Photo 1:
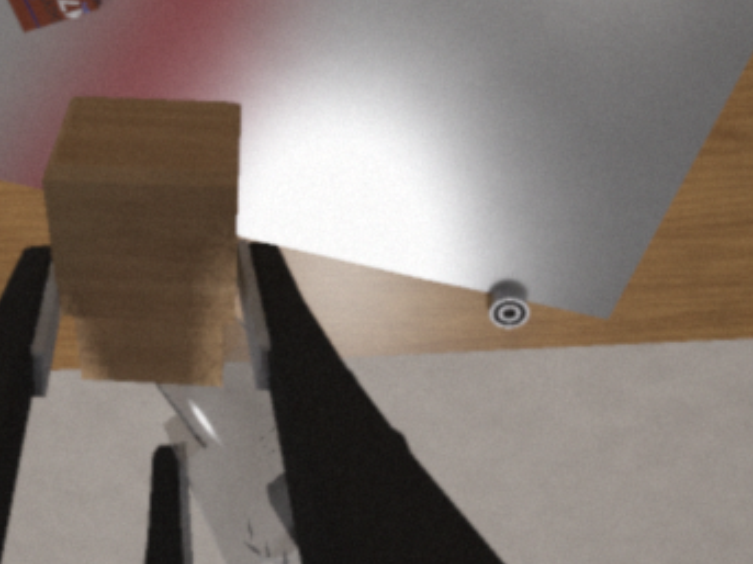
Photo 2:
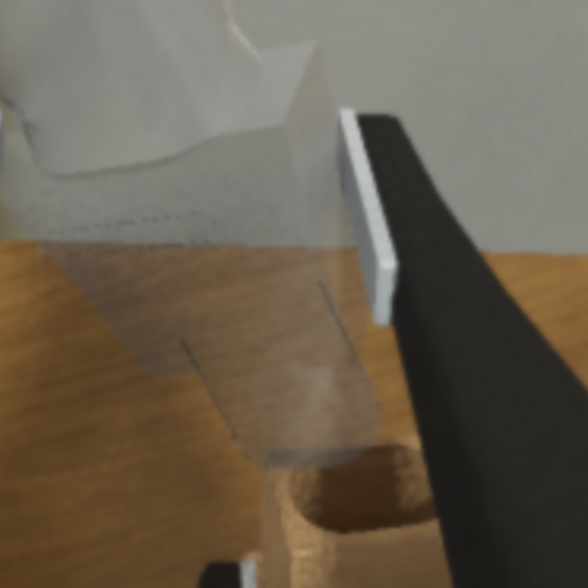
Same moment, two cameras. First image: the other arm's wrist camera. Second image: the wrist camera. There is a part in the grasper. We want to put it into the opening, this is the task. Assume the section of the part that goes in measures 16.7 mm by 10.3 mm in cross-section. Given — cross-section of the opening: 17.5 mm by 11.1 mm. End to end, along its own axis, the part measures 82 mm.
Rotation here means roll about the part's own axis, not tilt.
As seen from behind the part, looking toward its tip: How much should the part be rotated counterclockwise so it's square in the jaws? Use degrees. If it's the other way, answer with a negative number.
22
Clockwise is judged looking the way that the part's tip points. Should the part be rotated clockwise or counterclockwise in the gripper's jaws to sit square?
counterclockwise
